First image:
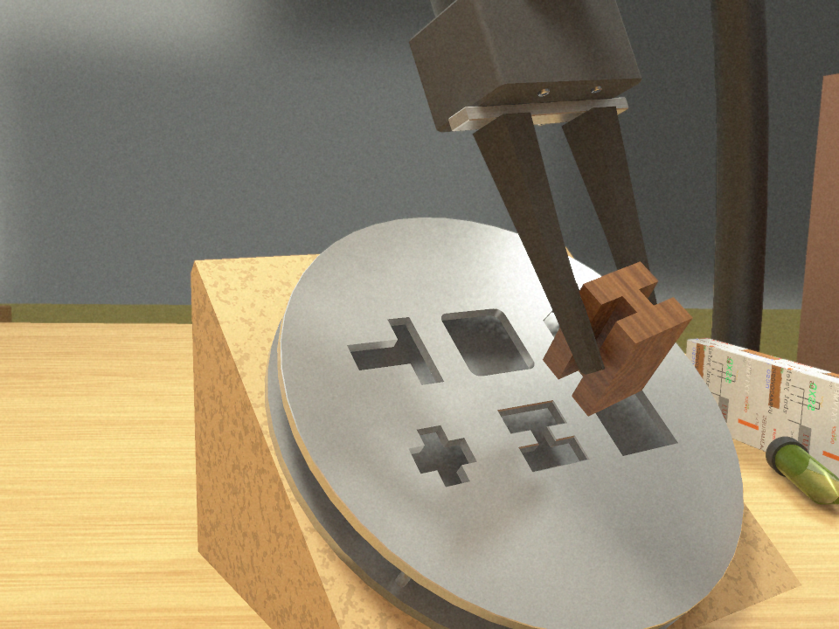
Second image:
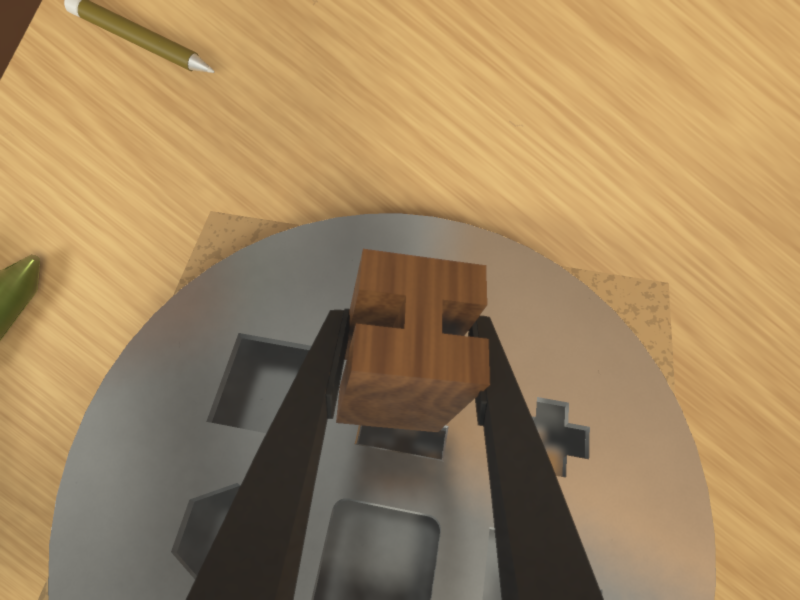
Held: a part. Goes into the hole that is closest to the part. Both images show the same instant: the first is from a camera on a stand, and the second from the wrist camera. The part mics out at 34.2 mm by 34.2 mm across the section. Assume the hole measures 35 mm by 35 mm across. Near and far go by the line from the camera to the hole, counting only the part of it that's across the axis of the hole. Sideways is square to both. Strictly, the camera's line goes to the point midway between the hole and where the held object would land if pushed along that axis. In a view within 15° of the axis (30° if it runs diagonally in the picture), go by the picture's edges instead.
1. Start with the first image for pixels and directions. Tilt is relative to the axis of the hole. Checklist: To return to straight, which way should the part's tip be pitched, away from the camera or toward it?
The tip should be pitched 9° toward the camera.
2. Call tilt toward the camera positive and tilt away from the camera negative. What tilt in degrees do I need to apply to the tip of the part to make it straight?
+9°
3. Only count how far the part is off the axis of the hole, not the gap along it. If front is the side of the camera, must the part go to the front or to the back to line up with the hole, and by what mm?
To the front, 6 mm.
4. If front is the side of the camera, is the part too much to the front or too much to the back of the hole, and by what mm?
Too much to the back, 6 mm.
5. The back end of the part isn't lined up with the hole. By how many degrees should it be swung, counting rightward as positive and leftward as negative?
+5°
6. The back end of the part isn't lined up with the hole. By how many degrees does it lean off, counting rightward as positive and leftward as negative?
-5°
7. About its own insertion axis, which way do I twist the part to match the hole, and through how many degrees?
Clockwise, through 8 degrees.
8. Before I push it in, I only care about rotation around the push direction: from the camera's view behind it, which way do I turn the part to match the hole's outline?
Clockwise
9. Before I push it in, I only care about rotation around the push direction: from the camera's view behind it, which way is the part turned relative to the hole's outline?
Counterclockwise
